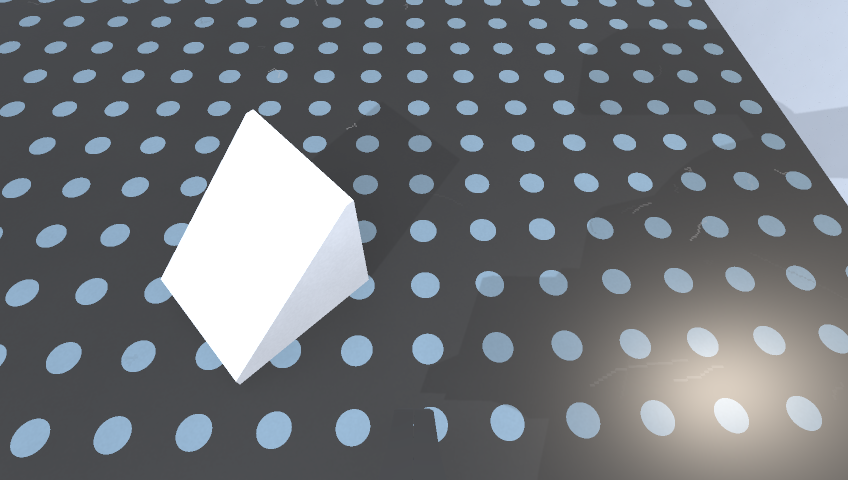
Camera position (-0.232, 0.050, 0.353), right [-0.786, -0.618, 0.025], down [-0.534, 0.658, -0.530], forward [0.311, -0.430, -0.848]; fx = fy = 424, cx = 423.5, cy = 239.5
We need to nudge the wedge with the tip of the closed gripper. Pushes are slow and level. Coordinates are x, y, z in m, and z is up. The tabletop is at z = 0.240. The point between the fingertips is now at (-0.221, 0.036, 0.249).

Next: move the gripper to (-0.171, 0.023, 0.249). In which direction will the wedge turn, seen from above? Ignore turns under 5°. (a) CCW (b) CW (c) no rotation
a

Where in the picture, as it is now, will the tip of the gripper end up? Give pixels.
(306, 257)

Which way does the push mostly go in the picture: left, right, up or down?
up

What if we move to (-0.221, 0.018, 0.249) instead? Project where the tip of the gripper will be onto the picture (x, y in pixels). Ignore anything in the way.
(459, 353)
